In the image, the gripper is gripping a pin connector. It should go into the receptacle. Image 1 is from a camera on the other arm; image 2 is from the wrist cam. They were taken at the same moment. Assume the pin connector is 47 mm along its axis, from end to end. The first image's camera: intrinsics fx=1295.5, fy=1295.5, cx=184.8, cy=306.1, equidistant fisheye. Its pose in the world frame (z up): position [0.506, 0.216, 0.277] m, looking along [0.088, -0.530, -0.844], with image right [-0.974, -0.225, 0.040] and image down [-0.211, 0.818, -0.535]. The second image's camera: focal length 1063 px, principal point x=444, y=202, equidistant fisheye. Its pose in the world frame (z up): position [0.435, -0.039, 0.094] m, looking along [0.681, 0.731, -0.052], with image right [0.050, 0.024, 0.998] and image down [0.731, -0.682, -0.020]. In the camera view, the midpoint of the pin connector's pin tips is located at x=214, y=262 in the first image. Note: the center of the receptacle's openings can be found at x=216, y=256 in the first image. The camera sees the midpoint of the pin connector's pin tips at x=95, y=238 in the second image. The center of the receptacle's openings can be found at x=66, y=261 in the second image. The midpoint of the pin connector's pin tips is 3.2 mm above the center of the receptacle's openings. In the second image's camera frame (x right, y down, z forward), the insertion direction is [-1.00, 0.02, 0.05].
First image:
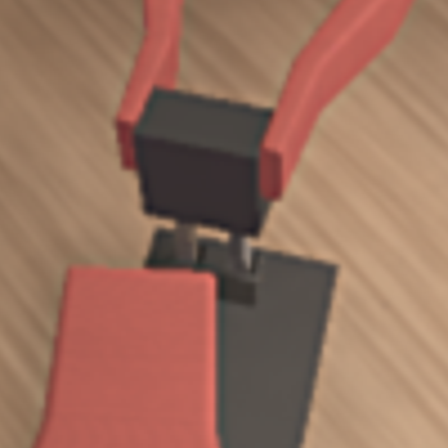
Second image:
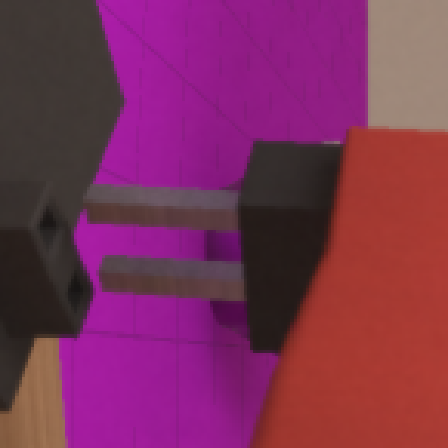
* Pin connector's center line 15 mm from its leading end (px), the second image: x=206, y=245

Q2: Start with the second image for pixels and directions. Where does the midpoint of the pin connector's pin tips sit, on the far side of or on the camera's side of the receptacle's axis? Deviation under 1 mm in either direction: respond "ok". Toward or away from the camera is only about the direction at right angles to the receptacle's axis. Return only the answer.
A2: Far side

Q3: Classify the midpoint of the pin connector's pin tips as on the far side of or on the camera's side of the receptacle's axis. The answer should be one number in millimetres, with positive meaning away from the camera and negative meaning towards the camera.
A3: 2.8
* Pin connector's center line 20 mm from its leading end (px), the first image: x=210, y=206
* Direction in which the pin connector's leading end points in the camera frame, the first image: [0.06, 0.55, 0.83]
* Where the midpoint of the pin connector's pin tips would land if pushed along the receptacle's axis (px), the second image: x=74, y=239

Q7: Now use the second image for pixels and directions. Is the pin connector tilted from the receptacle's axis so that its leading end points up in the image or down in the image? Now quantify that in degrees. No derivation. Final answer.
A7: 4.1° up

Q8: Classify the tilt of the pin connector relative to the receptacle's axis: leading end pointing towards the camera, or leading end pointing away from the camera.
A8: Towards

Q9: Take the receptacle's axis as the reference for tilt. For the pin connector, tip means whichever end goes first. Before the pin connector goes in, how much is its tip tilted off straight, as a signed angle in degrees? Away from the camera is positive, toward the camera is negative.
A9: -4.3°
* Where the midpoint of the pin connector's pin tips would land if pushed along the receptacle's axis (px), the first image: x=213, y=270

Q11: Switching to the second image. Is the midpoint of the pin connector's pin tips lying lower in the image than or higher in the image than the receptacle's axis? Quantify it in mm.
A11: 2.9 mm higher

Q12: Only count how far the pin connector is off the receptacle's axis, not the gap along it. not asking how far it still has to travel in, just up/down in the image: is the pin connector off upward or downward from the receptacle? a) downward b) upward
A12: b

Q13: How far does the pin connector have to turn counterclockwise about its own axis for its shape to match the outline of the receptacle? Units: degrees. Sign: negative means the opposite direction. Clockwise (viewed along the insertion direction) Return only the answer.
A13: 4.5

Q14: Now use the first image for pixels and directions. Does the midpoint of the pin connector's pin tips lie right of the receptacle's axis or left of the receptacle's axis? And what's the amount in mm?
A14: 0.4 mm left

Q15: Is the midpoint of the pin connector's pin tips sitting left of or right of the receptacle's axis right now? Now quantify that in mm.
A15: 0.4 mm left
